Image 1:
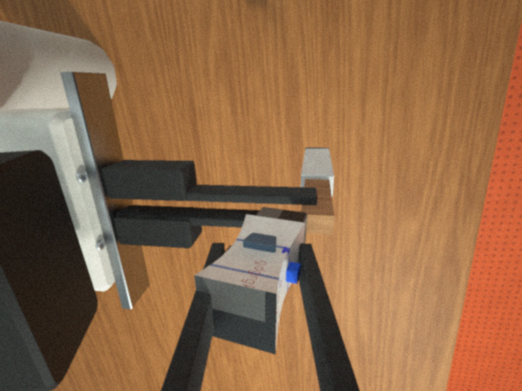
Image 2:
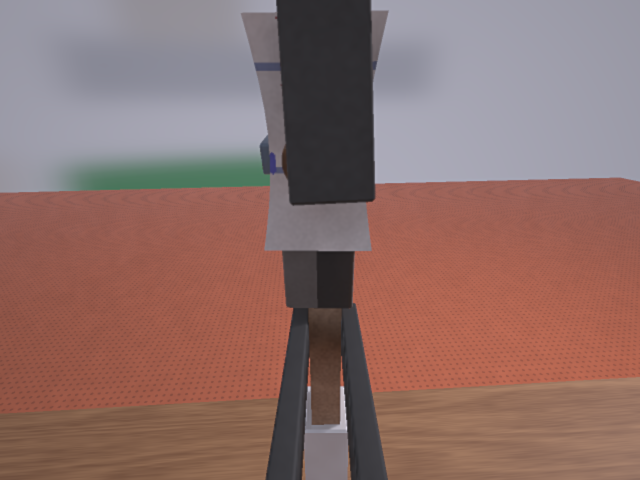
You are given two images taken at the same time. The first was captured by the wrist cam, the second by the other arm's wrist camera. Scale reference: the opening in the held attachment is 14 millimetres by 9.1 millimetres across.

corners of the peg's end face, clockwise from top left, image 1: (300, 214), (334, 216), (333, 234), (300, 232)
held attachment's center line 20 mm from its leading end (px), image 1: (269, 251)
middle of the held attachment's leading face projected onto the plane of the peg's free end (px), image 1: (284, 220)
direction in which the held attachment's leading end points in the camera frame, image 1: [0.31, -0.36, 0.88]
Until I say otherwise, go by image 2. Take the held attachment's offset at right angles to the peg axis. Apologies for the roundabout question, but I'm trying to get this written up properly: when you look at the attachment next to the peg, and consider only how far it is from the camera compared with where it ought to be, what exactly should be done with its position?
Move it farther from the camera
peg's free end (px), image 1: (316, 224)
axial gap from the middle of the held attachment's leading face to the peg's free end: 4 mm
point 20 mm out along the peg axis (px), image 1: (316, 252)
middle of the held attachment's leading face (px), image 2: (320, 282)
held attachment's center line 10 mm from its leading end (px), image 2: (319, 241)
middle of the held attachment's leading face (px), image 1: (283, 224)
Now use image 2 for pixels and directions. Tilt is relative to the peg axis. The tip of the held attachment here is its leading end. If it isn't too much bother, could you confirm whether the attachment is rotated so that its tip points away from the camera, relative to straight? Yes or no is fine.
Yes
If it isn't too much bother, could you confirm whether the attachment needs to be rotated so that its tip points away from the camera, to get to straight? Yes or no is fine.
No
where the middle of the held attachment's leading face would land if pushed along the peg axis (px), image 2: (320, 296)
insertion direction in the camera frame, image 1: [0.18, -0.36, 0.91]
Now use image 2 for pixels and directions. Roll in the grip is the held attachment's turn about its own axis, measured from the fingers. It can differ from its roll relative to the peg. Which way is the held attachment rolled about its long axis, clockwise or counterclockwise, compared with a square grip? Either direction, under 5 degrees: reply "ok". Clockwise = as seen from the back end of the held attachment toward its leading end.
ok
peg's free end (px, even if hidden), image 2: (324, 271)
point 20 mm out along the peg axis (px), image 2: (323, 194)
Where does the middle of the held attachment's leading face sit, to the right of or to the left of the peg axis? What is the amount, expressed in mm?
1 mm left
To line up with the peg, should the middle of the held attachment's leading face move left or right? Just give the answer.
right
